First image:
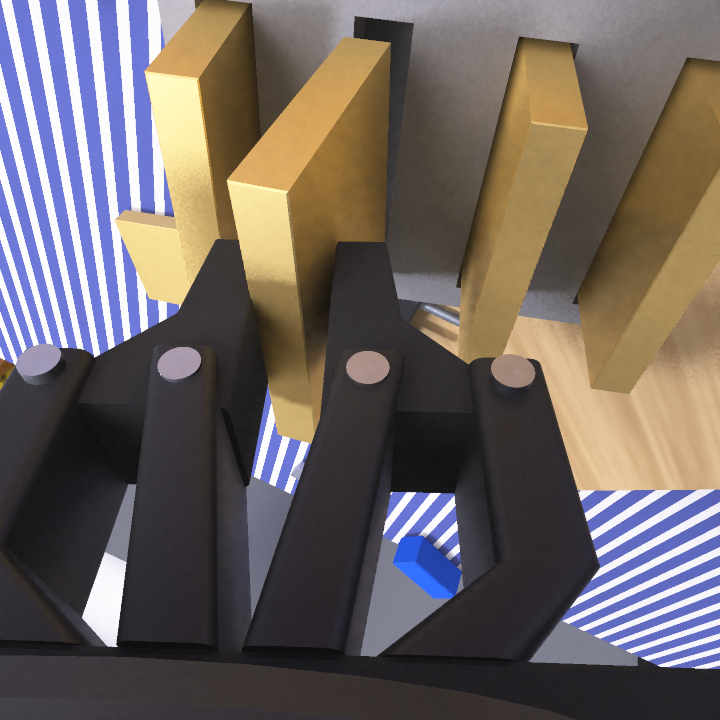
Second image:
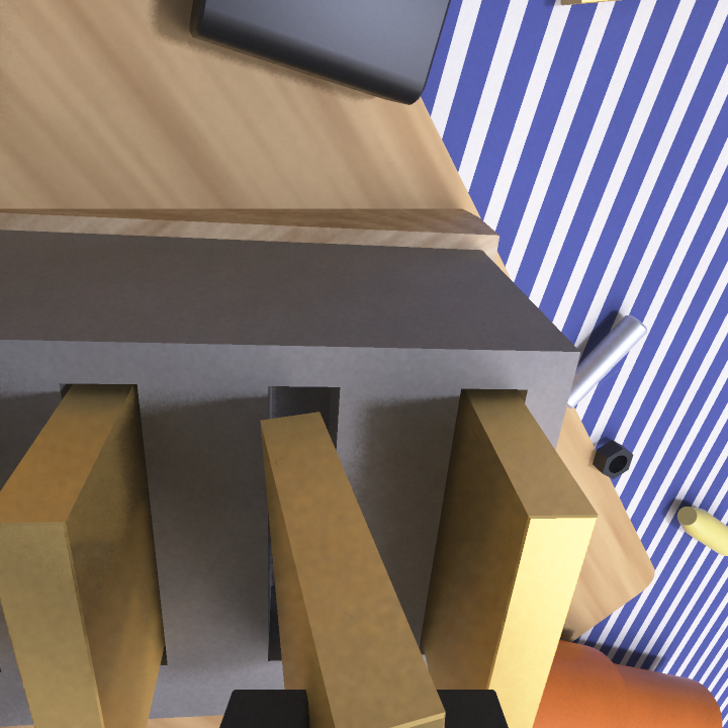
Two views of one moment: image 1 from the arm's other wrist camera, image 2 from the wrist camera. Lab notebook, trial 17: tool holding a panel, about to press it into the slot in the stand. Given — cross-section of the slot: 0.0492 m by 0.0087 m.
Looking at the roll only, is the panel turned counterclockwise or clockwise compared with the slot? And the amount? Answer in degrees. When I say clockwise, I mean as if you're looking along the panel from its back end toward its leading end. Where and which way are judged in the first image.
counterclockwise, 4.1 deg
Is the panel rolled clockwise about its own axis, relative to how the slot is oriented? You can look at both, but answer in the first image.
no
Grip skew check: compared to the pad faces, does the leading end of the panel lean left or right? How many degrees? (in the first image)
right, 15.8 deg
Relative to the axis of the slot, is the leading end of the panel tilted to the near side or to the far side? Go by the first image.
near side
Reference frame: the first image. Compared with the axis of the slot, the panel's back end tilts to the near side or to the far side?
far side
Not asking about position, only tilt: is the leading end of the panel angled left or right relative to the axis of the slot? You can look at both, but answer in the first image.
right
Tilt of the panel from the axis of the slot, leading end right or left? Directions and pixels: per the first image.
right
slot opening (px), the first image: [371, 169]
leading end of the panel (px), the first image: [367, 185]
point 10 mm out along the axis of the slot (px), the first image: [363, 202]
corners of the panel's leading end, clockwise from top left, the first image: [344, 36], [391, 42], [383, 291], [350, 284]
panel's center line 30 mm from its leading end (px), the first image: [303, 301]
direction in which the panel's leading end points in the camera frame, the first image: [0.31, -0.73, 0.62]
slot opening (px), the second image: [299, 540]
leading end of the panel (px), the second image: [299, 568]
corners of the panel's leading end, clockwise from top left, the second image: [259, 419], [319, 410], [329, 679], [284, 691]
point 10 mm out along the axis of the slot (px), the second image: [300, 597]
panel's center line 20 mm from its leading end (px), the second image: [334, 706]
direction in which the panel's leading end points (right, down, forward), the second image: [-0.27, -0.43, 0.86]
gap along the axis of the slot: 5.0 mm
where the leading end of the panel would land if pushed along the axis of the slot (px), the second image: [299, 541]
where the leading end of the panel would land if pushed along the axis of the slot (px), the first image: [371, 169]
